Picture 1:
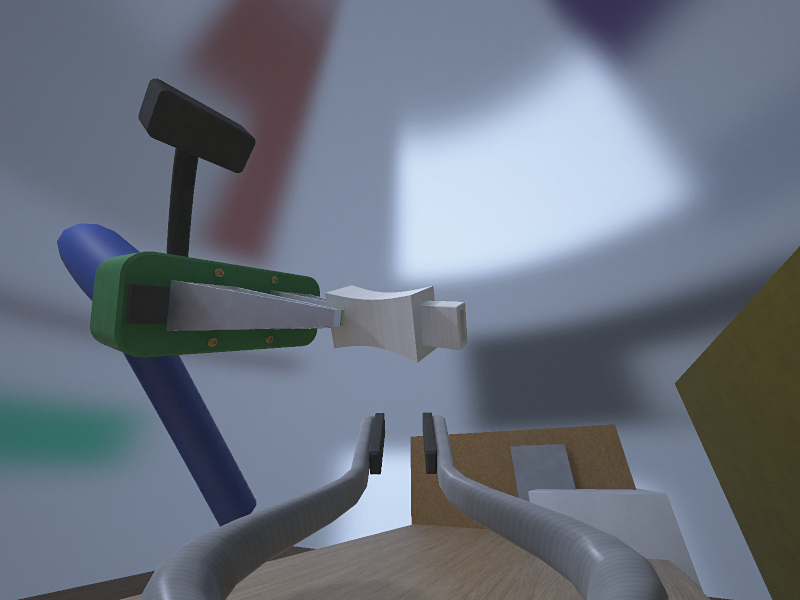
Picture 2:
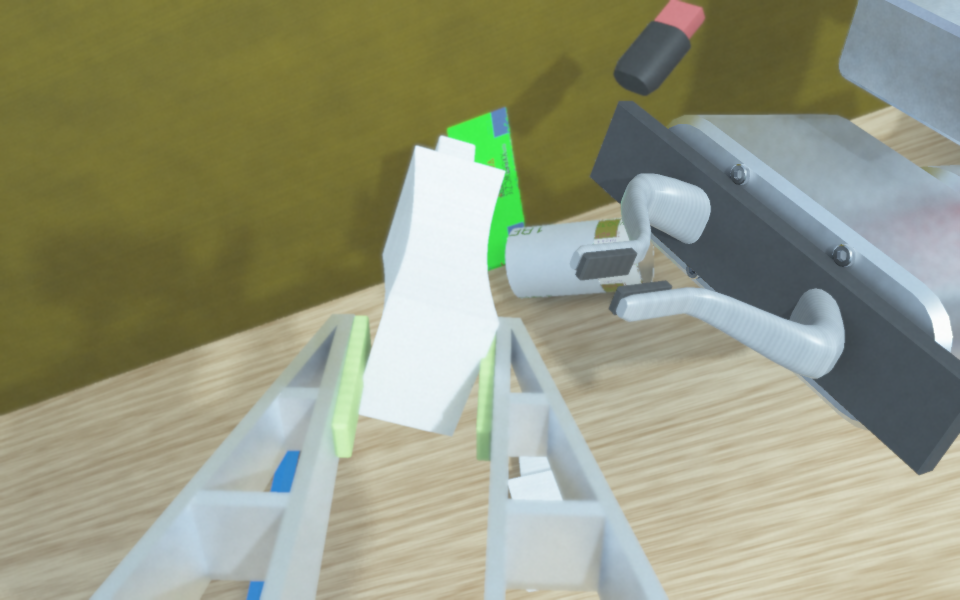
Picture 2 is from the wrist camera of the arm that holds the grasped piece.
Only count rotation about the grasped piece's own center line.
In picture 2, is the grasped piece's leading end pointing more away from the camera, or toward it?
away
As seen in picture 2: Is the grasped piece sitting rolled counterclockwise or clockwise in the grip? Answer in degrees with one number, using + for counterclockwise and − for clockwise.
-17
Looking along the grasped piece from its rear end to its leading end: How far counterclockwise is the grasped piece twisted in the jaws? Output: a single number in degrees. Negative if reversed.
-17
